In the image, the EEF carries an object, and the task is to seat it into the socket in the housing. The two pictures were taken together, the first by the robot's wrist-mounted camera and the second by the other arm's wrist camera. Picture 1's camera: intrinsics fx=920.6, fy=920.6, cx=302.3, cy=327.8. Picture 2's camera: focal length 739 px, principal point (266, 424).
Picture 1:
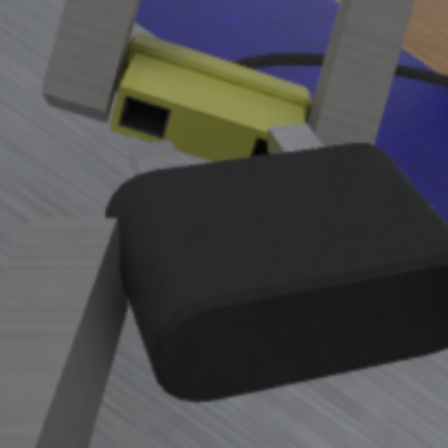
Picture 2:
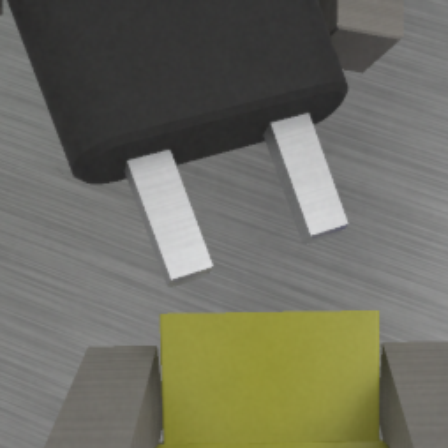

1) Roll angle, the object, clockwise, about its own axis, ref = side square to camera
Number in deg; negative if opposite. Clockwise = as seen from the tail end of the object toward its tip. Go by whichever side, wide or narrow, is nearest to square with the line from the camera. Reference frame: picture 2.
-20
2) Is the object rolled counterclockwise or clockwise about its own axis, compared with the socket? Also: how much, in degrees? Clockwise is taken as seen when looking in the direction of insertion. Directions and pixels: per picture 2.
18° counterclockwise
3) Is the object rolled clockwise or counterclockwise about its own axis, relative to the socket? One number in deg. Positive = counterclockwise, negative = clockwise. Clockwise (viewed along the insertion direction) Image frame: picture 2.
18
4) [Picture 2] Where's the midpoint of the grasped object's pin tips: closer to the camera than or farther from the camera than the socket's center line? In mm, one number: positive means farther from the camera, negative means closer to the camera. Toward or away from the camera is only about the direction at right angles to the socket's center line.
-2.5
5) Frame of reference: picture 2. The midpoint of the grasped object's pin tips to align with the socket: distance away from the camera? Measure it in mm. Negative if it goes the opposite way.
2.5
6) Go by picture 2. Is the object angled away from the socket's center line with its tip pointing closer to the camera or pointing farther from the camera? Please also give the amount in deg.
1° closer
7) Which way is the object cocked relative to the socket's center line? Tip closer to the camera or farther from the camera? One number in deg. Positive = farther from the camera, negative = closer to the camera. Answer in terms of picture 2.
-1
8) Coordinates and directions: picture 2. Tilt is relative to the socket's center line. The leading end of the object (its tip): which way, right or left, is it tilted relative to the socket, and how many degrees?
Right, 19°
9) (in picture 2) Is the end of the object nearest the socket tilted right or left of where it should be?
right
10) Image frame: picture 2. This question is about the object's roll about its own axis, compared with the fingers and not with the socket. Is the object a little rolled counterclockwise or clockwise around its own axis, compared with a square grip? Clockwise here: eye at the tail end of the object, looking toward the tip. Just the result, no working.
clockwise
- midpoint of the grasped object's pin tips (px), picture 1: (219, 143)
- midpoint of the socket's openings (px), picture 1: (210, 138)
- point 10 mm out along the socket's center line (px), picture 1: (206, 160)
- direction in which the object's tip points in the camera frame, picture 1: [-0.34, -0.60, 0.72]
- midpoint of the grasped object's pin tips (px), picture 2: (260, 257)
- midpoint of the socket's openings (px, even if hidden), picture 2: (269, 313)
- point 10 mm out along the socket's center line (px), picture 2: (268, 246)
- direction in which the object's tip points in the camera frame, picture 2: [0.35, 0.94, 0.06]
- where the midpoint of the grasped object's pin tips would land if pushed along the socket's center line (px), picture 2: (261, 312)
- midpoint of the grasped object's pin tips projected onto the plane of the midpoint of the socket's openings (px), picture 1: (221, 126)
